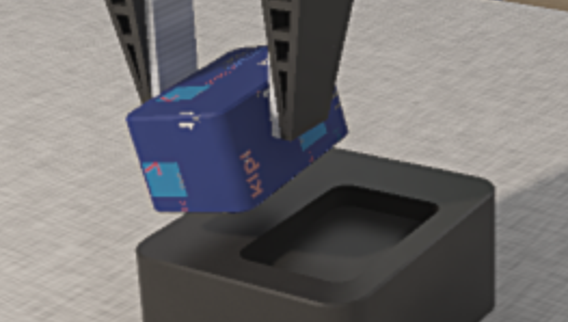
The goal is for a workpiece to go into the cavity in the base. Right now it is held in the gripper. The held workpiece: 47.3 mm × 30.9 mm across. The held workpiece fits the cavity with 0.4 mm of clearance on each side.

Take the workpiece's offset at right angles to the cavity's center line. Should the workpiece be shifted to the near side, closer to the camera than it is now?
Yes
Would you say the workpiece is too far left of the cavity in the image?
Yes
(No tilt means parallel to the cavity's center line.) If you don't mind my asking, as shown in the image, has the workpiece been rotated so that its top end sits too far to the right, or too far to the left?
Its top end sits 12.3° too far to the left.
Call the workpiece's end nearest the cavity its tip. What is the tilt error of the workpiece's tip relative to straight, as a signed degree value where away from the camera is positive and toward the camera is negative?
-3.5°
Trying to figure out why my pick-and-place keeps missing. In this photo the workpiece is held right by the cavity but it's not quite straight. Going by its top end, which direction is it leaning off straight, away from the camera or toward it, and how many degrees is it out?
Away from the camera, 3.5°
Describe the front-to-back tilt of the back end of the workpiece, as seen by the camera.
Leaning away from the camera
